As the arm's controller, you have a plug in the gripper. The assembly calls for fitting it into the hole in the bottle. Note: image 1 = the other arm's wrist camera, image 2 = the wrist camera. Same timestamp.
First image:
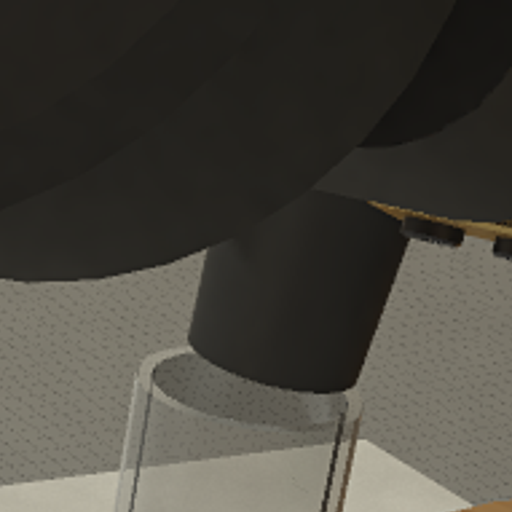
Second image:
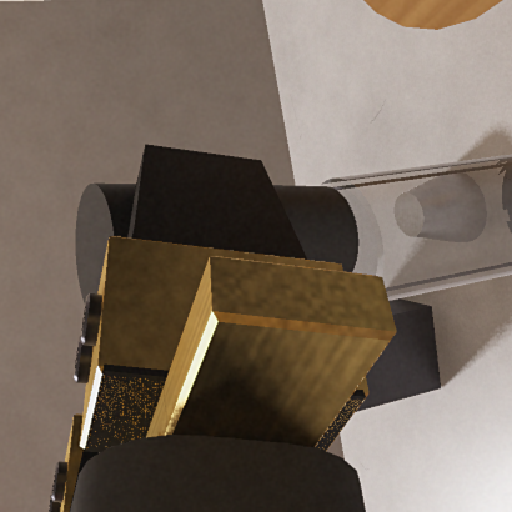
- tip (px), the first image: (272, 357)
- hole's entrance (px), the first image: (249, 387)
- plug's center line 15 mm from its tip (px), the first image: (312, 221)
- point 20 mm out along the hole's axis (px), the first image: (283, 203)
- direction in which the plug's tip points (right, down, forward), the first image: [-0.20, 0.87, 0.45]
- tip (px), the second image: (327, 235)
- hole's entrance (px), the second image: (342, 242)
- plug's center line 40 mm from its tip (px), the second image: (120, 249)
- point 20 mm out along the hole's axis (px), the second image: (246, 258)
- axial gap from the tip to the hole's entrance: 3.6 mm
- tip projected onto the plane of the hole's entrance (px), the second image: (343, 233)
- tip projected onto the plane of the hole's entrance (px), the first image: (266, 389)

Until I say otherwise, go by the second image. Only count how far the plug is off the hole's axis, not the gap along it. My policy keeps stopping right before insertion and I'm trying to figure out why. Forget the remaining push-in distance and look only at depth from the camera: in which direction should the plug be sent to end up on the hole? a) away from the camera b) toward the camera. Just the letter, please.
a

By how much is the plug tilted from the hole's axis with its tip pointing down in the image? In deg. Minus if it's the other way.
5

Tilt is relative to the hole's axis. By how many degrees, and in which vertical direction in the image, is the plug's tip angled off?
5° down

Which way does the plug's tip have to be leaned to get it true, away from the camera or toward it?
Toward

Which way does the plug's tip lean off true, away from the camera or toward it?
Away

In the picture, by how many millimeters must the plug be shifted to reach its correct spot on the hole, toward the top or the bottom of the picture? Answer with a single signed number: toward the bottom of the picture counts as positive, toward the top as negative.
+1.5 mm
